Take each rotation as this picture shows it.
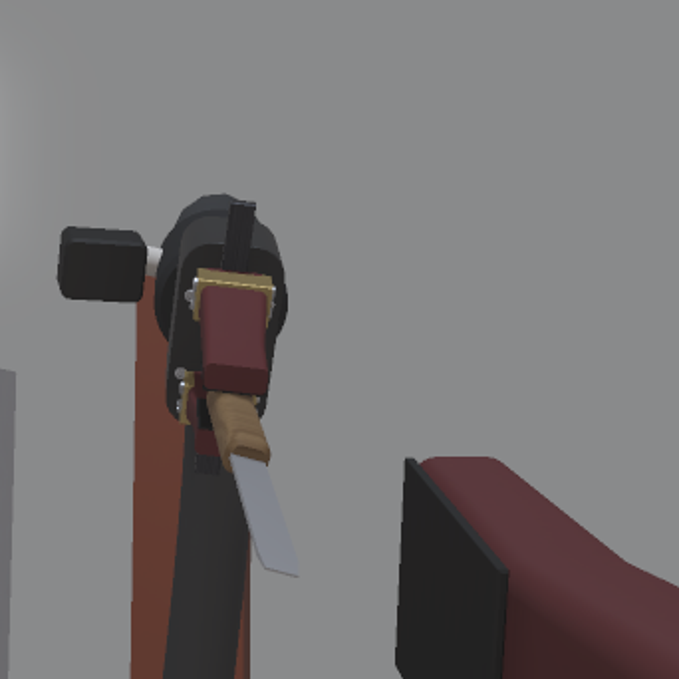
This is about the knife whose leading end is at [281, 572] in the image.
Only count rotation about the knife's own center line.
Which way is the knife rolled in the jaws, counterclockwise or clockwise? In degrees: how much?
Clockwise, 10 degrees
